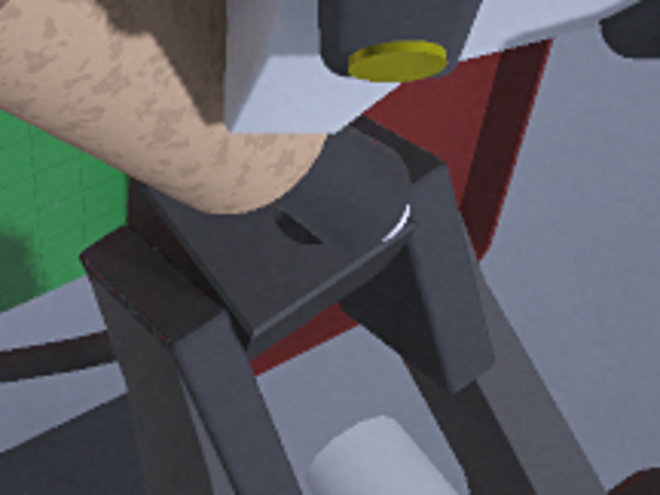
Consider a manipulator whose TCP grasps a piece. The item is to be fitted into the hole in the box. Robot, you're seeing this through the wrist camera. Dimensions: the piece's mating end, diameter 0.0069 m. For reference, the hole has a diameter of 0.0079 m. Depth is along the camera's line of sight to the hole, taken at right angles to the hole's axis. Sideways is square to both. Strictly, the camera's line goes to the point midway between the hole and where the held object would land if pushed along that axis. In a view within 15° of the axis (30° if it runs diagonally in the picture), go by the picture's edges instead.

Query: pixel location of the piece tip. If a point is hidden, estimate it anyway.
(378, 210)
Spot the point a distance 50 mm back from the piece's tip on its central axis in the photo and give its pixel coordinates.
(101, 25)
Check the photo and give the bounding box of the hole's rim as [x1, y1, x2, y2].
[273, 174, 346, 243]
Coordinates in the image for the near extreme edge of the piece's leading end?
(368, 238)
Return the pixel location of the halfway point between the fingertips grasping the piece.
(48, 40)
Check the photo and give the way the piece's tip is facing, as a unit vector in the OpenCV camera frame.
[0.57, 0.21, 0.80]
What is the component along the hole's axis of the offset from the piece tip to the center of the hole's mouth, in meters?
0.0150 m
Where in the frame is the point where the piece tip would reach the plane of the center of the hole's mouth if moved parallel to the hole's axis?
(348, 257)
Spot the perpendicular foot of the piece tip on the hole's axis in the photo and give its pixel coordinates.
(335, 156)
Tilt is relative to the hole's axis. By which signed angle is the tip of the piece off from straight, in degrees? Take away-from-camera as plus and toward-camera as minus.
+20°
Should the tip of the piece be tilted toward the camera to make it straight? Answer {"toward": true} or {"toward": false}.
{"toward": true}
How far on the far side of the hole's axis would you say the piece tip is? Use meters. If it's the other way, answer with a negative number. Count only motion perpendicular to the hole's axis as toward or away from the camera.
-0.0028
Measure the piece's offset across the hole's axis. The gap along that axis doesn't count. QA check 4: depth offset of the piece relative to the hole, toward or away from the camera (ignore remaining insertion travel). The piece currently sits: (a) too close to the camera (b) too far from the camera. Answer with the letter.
a
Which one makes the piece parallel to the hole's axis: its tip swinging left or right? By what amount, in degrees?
left, 27 degrees
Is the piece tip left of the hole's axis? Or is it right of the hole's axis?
right
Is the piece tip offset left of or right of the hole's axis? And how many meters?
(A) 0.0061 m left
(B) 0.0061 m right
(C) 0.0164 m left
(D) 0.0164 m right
B
